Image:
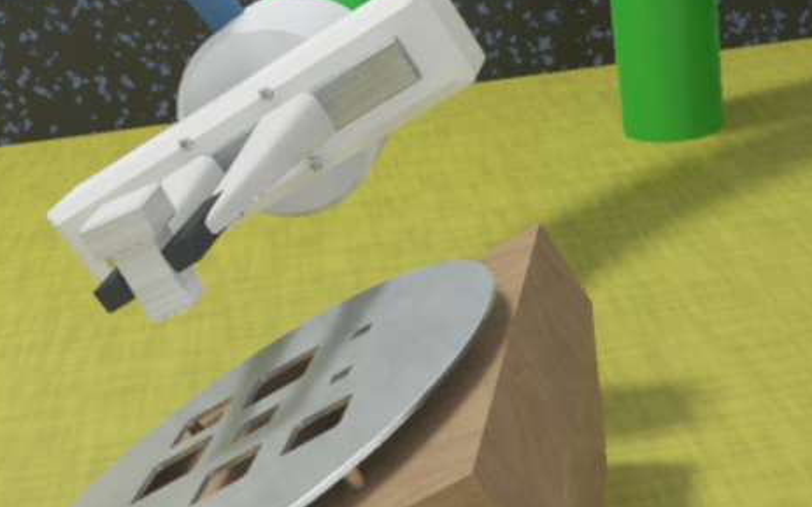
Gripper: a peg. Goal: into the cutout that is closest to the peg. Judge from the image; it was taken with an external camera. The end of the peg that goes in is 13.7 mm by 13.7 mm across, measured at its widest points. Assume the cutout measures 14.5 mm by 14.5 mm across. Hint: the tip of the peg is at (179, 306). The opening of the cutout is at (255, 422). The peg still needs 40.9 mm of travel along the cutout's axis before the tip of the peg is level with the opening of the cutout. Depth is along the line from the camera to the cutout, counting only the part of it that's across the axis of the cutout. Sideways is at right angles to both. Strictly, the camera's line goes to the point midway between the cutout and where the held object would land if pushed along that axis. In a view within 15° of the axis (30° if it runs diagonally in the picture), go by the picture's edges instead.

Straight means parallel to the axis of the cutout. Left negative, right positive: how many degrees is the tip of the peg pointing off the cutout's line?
-6°

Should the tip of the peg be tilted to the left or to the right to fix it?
The tip should be tilted to the right.

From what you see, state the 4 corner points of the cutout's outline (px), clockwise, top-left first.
(242, 422), (280, 400), (268, 423), (228, 445)

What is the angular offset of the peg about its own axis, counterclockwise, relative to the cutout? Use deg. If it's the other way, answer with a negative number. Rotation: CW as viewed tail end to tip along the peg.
0

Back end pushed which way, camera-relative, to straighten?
Away from the camera.

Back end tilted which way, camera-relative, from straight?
Toward the camera.

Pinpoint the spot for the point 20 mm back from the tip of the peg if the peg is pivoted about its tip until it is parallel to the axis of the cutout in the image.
(135, 248)

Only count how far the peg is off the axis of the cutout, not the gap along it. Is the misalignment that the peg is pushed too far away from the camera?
No

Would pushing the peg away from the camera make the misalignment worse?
No

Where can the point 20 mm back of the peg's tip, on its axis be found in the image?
(142, 245)

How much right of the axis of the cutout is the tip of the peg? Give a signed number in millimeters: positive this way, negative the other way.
3.1

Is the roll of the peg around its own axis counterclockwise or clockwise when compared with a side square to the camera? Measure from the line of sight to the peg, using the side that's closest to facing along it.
Clockwise

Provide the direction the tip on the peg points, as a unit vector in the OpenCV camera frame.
[0.40, 0.82, 0.40]

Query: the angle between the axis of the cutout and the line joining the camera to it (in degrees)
76

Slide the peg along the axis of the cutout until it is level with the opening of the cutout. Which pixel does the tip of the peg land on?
(265, 418)

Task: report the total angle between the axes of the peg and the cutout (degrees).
8
